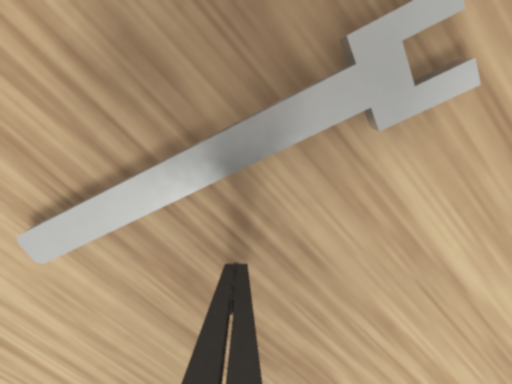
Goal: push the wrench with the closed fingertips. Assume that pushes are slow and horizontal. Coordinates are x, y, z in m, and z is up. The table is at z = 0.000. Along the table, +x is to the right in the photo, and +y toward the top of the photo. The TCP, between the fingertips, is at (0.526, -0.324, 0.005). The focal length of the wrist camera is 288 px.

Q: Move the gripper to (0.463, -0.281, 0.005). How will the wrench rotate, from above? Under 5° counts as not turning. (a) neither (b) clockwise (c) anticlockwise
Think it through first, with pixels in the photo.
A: The push goes from (236, 268) to (78, 177).
In the photo, it goes mostly left.
The center of mass is at (238, 145).
The push's line passes below the center of mass.
Pushing left, below the center of mass, turns it clockwise.
Answer: b
